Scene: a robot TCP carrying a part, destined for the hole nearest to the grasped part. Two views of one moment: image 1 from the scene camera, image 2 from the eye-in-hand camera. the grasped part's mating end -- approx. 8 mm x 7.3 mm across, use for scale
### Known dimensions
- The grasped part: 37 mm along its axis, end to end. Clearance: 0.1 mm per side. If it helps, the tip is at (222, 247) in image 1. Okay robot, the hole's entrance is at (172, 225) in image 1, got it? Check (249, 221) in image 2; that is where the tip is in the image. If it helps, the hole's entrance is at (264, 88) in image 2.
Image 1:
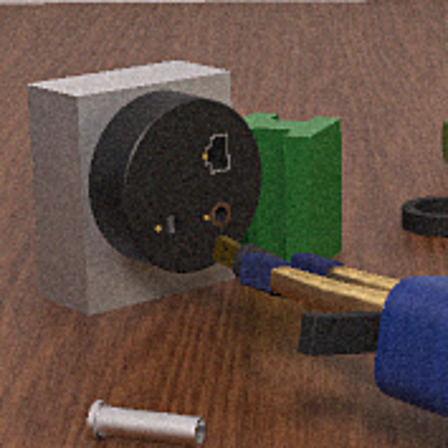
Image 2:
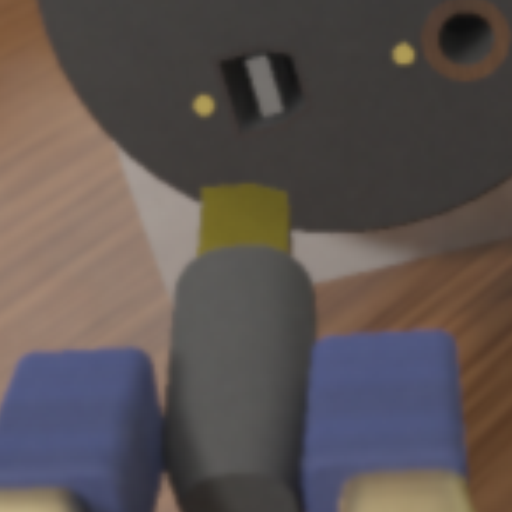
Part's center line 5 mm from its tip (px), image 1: (231, 252)
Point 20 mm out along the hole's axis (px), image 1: (208, 235)
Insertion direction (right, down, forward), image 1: [-0.67, -0.25, 0.70]
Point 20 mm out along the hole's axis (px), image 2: (248, 162)
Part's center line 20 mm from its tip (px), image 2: (244, 364)
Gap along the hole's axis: 28 mm
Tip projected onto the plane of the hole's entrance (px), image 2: (270, 110)
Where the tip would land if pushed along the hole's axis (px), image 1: (173, 231)
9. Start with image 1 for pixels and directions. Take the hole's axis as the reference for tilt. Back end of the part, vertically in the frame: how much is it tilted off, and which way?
8.2°, down
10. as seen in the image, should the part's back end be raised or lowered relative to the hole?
it should be raised.
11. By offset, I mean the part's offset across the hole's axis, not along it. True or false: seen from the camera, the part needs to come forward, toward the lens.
True
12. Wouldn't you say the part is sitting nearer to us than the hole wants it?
No
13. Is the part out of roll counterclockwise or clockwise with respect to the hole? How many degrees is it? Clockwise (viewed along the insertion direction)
Clockwise, 11.1°
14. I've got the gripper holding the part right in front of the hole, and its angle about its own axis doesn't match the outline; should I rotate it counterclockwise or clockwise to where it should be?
Rotate it 11.1° counterclockwise.
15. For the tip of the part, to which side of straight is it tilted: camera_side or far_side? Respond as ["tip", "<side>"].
["tip", "camera_side"]
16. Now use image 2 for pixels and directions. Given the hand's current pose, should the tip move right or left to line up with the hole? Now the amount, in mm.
Left, 1 mm
